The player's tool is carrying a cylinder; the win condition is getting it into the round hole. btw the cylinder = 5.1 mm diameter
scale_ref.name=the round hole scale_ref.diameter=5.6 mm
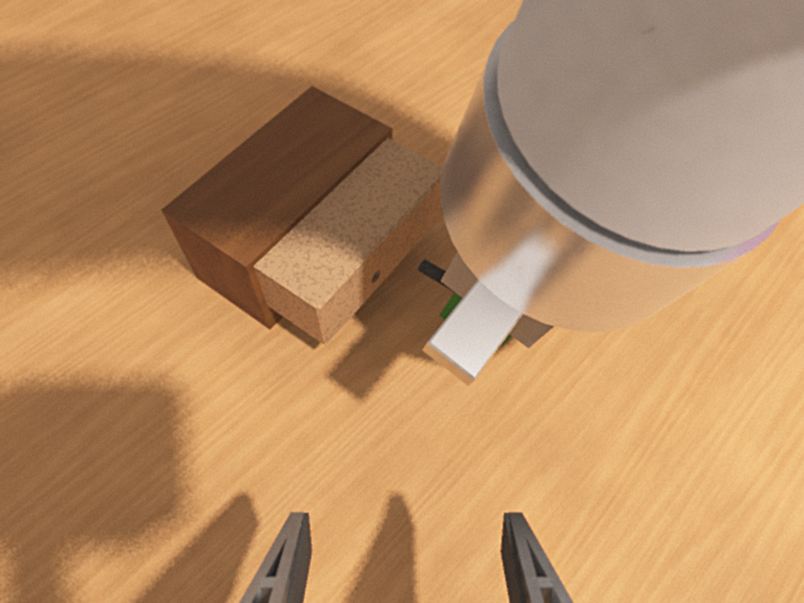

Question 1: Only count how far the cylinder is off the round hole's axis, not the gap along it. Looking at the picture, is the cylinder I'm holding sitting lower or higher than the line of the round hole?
higher
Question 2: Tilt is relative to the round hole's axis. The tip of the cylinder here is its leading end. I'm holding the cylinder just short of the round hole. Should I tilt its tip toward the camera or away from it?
Away from the camera.
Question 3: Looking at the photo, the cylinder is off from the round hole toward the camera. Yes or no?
No
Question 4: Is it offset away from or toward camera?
Away
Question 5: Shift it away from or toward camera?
Toward
